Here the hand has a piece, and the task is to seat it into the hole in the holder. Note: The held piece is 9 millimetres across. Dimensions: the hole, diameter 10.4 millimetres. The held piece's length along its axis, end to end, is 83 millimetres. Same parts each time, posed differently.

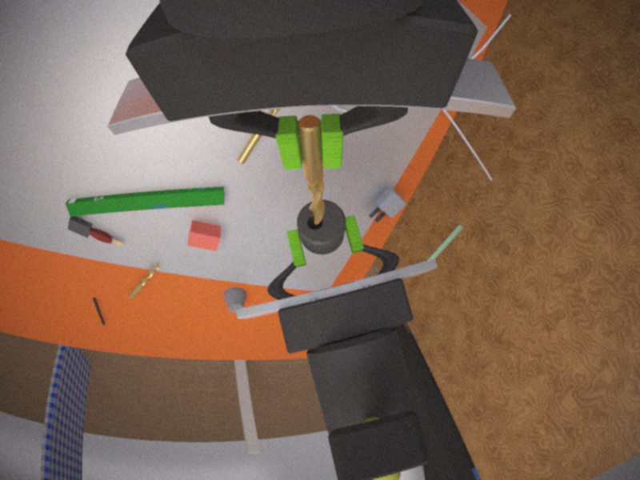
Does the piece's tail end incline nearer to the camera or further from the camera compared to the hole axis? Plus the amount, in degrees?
further, 3.3°
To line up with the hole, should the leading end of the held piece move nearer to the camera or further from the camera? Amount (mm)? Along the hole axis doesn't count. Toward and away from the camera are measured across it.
further, 1.9 mm
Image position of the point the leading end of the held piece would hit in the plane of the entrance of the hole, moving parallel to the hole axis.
(318, 224)

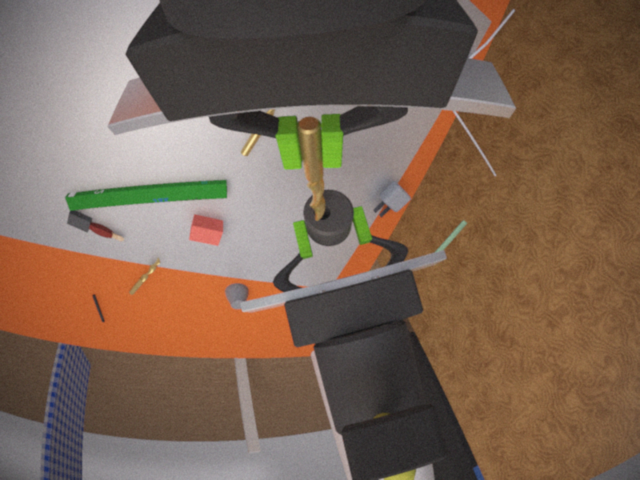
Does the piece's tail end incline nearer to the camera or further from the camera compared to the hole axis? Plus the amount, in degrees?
further, 1.0°
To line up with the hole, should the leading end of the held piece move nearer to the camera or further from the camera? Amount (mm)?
further, 3.1 mm
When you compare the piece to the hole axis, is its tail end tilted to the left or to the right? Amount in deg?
left, 0.4°
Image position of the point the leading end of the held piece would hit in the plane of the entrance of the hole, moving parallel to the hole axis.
(318, 216)

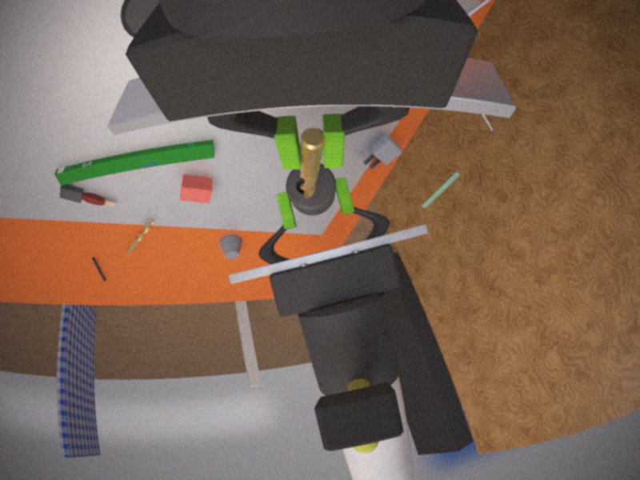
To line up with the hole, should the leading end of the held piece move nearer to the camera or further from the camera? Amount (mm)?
further, 4.6 mm
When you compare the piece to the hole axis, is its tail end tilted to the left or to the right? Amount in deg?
right, 5.2°
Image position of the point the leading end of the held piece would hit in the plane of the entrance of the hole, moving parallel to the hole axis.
(307, 192)

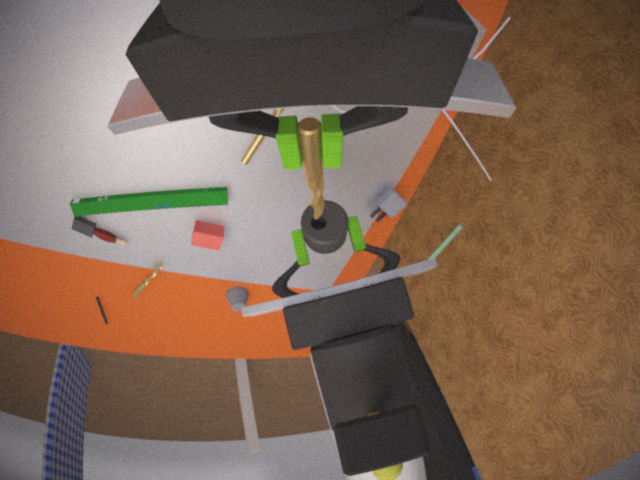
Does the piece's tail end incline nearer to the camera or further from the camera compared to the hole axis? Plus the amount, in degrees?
0.0°
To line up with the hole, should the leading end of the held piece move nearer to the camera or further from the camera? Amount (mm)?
0.0 mm
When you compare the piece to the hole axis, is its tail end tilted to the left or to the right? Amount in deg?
0.0°
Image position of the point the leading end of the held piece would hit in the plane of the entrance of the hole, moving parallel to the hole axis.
(318, 222)

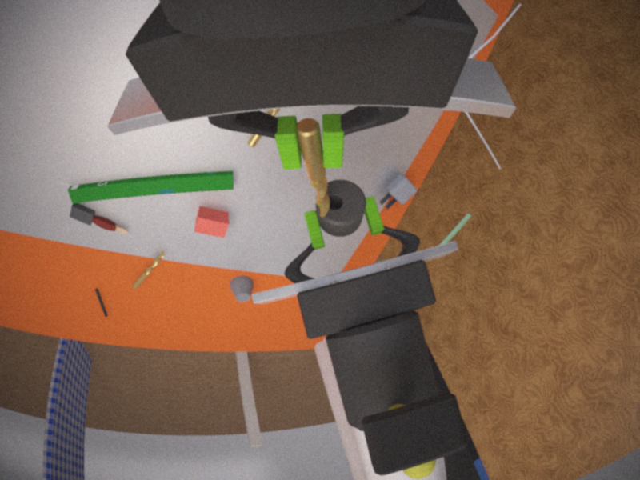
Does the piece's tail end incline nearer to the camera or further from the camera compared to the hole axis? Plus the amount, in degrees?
nearer, 0.1°
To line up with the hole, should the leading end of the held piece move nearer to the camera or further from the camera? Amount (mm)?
further, 6.0 mm
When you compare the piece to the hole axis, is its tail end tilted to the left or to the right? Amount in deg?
left, 3.1°
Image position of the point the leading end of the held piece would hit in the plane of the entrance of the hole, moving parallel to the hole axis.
(323, 210)

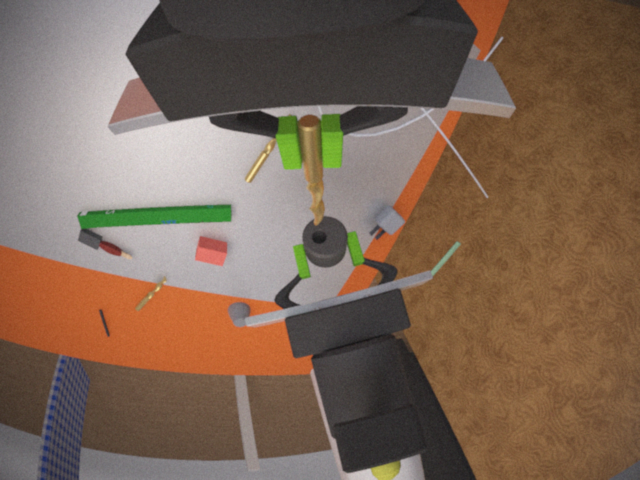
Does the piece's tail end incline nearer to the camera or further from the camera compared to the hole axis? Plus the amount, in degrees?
0.0°
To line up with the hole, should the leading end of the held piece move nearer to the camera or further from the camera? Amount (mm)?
further, 0.5 mm
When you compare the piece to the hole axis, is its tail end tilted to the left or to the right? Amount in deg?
0.0°
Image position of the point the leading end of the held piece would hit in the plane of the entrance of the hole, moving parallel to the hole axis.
(319, 237)

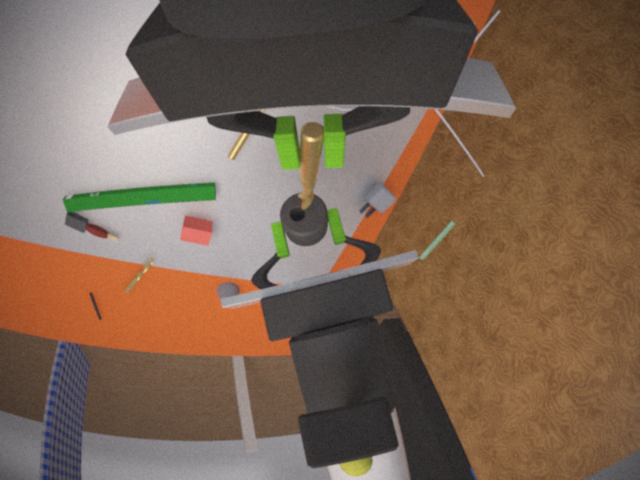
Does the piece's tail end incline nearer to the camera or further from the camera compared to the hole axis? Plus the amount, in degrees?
nearer, 7.7°
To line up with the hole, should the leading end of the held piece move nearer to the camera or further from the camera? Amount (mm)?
0.0 mm
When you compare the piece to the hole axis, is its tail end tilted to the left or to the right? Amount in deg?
right, 5.0°
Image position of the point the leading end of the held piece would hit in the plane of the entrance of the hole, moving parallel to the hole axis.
(306, 211)

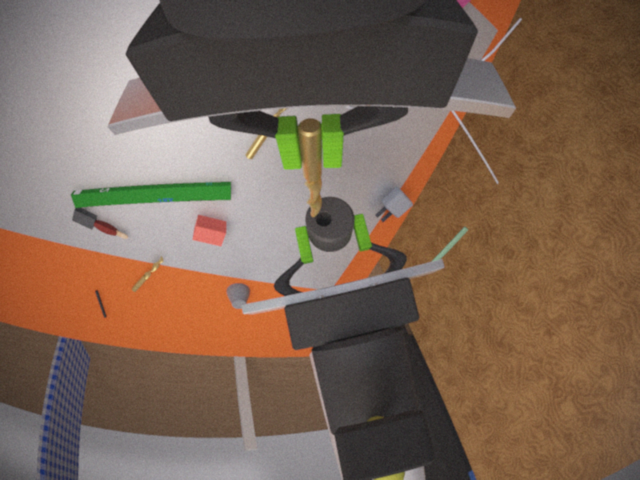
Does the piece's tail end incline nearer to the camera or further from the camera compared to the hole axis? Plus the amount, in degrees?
nearer, 1.6°
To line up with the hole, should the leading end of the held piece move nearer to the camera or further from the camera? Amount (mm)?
nearer, 2.1 mm
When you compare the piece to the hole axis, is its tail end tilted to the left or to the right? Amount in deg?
right, 1.5°
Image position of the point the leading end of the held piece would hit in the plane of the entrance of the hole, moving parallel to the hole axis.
(315, 216)
